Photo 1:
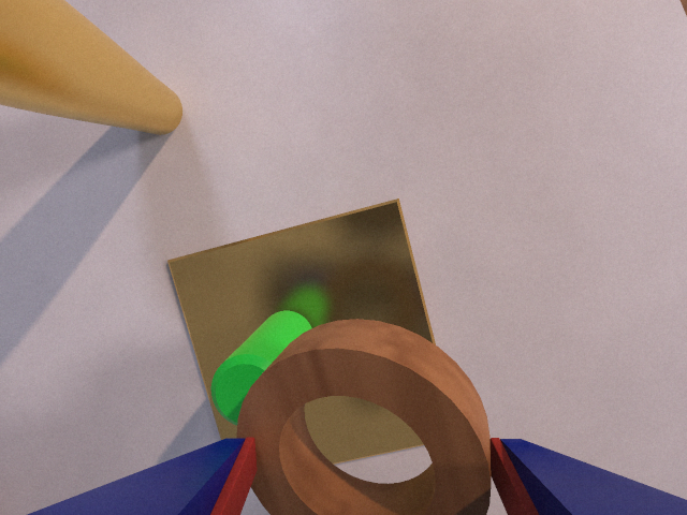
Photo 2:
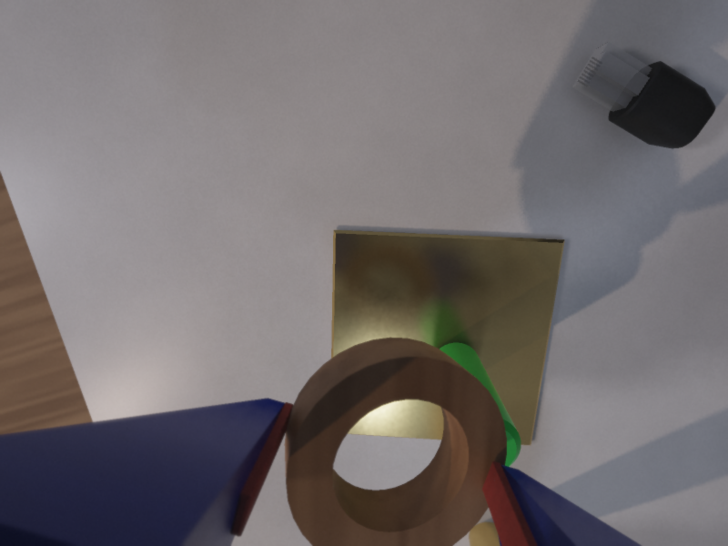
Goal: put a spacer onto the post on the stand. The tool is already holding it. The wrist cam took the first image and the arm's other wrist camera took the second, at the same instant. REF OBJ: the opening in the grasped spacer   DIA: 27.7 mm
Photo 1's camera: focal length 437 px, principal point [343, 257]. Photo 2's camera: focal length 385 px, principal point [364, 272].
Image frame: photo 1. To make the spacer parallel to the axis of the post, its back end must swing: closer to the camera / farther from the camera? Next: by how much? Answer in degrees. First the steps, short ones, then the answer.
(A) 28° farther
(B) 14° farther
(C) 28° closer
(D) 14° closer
Leading end at [369, 423]
10 mm back along its center line: [356, 459]
If it were straight, that would be at [369, 451]
The difference has a component of 12.7 px farther from the camera
At about 5.4 px/mm, that's 12.7 / 5.4 = 2.4 mm
Its back end leans asin(2.4 / 10) = 14° that way, so its leading end points closer to the camera
=> D

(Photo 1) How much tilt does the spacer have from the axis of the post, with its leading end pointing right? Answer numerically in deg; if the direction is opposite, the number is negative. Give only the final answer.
9
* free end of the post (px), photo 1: [246, 394]
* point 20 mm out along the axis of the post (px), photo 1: [212, 442]
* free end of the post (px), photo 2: [488, 450]
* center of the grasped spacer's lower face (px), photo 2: [386, 433]
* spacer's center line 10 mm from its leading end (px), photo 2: [399, 460]
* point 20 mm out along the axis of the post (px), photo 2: [514, 520]
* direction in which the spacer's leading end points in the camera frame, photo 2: [-0.22, -0.14, 0.97]
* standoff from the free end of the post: 7.7 mm
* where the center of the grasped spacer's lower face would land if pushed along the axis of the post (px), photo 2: [386, 412]
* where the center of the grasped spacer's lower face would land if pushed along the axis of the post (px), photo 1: [370, 406]

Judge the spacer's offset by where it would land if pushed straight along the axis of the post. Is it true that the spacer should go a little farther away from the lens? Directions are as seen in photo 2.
Yes

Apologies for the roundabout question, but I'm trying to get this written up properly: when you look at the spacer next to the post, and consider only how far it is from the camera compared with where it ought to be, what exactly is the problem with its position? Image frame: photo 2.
It's too close to the camera
